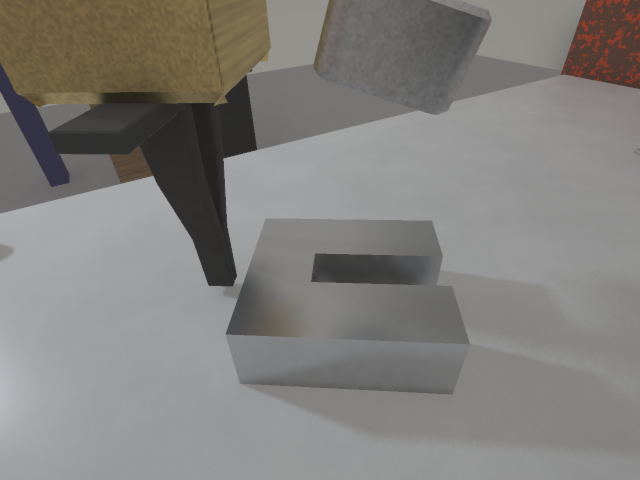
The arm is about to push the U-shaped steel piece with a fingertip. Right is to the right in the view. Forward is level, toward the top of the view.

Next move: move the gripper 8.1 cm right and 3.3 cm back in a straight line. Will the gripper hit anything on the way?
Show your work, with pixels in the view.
Path of the gripper's tip: (222, 280) to (395, 329)
Height above the table: 0.4 cm to 0.4 cm
After 1.6 cm, a finger hits the U-shaped steel piece at (258, 239).
Answer: Yes
